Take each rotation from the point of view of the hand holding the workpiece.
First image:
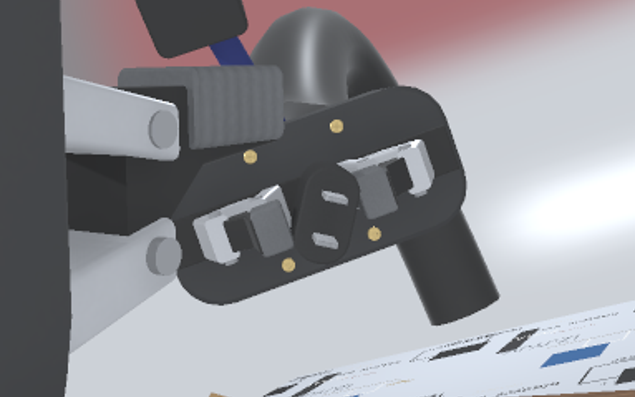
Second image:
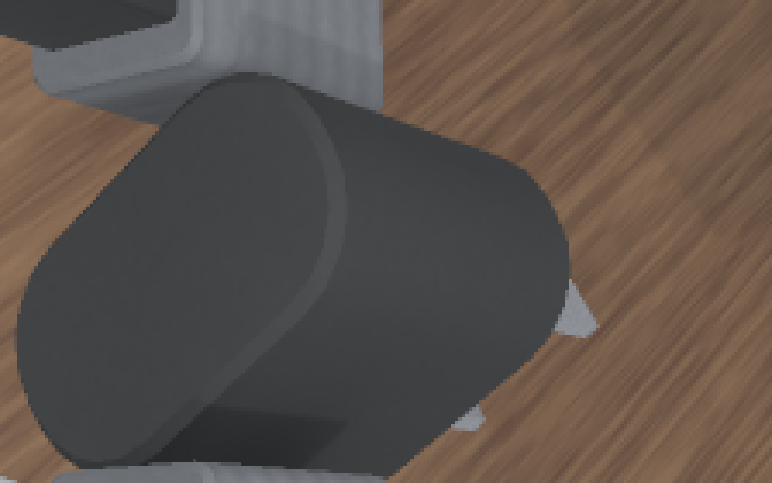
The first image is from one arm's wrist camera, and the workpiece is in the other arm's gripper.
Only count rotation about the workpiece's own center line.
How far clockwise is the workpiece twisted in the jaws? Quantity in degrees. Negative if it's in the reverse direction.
-31.9
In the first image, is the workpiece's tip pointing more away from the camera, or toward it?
toward
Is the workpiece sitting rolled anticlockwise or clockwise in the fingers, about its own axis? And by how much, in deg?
anticlockwise, 31.9 deg
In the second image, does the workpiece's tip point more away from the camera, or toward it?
away
